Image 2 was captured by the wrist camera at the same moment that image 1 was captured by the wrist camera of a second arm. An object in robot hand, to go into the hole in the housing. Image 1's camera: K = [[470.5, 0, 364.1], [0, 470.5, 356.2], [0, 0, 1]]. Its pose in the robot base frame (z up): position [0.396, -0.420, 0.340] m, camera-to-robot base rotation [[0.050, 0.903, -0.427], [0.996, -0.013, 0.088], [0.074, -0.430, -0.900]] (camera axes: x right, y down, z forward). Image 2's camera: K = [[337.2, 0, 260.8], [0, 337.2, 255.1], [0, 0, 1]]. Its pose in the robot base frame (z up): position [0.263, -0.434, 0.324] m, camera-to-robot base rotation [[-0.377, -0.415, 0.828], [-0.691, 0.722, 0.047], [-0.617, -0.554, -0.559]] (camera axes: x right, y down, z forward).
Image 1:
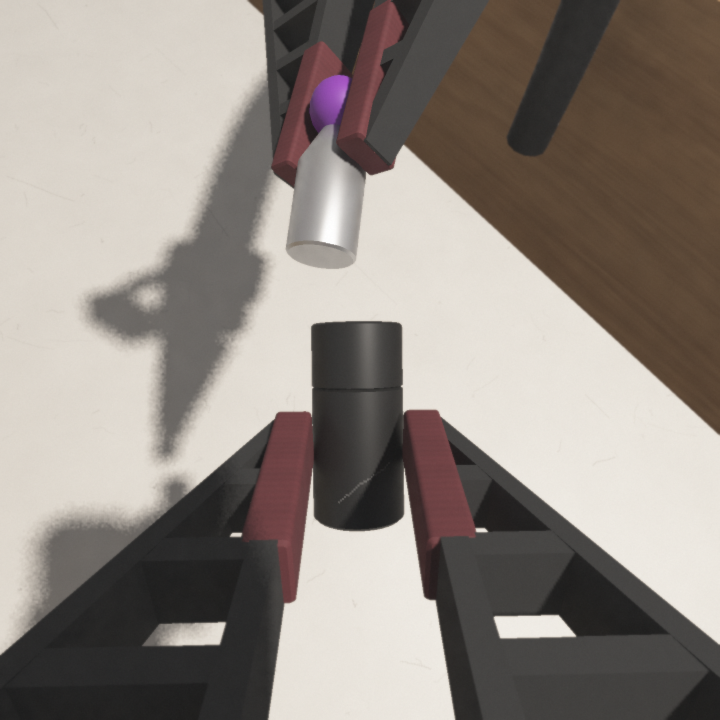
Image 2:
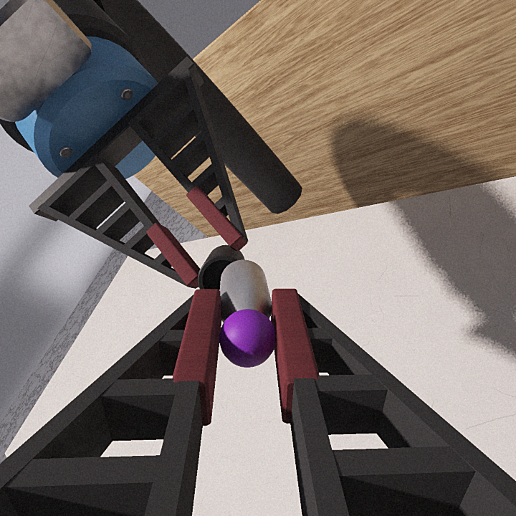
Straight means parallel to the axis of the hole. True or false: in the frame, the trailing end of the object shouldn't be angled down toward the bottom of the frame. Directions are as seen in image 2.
True

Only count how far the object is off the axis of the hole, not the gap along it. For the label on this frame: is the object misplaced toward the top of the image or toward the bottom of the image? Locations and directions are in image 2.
Top

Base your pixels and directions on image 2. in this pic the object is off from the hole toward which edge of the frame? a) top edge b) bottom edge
a

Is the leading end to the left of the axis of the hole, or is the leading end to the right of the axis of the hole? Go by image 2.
Right

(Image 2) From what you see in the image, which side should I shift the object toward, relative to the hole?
The left
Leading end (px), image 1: (320, 257)
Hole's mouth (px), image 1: (356, 323)
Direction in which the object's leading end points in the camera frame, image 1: [-0.11, 0.98, -0.15]
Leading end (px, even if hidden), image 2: (243, 280)
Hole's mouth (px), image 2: (222, 280)
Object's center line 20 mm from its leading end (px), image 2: (245, 314)
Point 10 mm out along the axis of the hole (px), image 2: (221, 287)
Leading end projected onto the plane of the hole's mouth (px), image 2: (242, 272)
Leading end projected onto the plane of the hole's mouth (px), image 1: (321, 325)

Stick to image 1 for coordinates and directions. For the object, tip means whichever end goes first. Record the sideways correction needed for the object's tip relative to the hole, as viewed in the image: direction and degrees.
Right, 8°

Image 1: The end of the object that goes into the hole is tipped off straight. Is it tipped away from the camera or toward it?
toward

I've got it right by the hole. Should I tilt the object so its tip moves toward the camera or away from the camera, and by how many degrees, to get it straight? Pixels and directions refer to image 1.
Tip away from the camera, 9°

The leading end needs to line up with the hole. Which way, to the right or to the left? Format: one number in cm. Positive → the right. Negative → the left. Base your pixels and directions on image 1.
0.63

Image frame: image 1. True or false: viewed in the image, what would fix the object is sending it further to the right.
True
